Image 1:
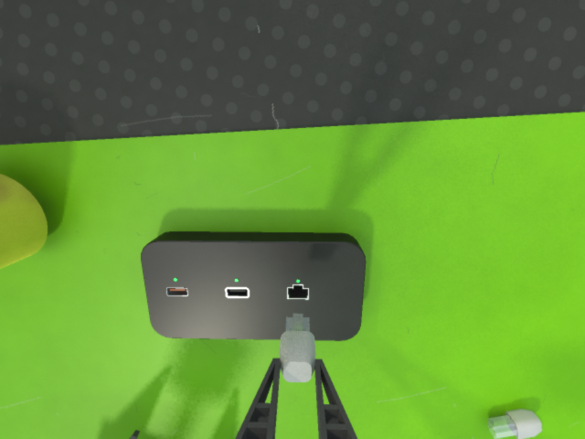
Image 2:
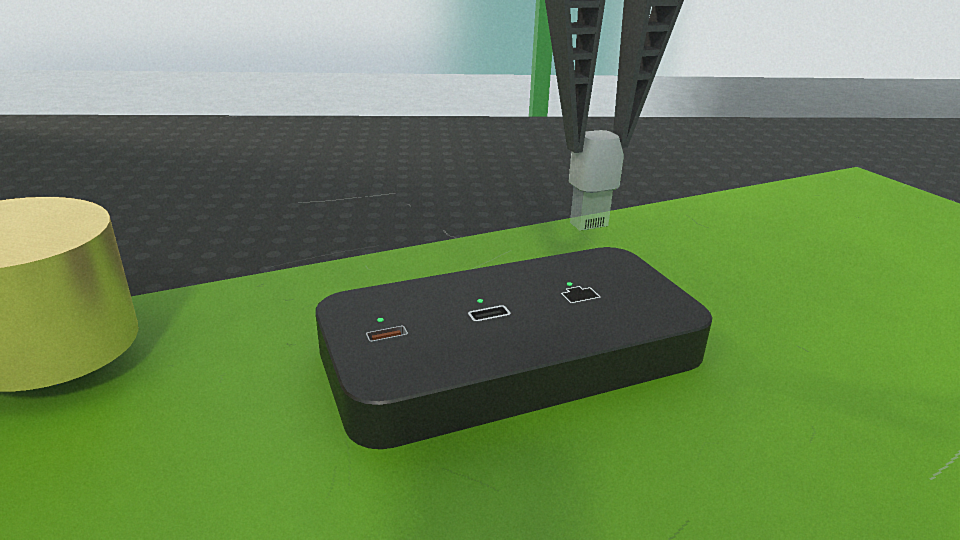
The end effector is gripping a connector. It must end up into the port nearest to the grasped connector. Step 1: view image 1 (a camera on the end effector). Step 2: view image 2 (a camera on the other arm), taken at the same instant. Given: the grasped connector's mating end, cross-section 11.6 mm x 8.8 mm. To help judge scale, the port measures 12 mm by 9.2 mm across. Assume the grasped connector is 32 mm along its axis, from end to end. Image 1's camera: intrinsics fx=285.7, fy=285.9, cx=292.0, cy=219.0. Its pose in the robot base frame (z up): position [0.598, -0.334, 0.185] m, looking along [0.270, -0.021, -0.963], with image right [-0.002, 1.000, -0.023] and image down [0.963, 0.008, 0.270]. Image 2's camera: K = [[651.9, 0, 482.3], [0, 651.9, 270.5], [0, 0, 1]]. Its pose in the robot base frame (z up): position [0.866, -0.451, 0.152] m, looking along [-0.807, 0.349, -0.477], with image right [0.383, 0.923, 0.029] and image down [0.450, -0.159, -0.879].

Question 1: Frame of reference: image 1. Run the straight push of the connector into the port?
Yes. It's lined up and straight, so guide it straight in.
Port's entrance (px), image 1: (297, 293)
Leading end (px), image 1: (297, 322)
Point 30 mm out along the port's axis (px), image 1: (297, 324)
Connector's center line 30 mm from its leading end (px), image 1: (297, 367)
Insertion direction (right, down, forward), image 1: [0.02, -0.27, 0.96]
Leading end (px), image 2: (589, 225)
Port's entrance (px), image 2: (580, 295)
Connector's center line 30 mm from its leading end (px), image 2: (598, 142)
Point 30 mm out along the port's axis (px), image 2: (589, 221)
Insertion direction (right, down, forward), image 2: [-0.03, 0.88, 0.48]
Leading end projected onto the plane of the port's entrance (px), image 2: (580, 295)
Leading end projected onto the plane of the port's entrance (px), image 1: (297, 293)
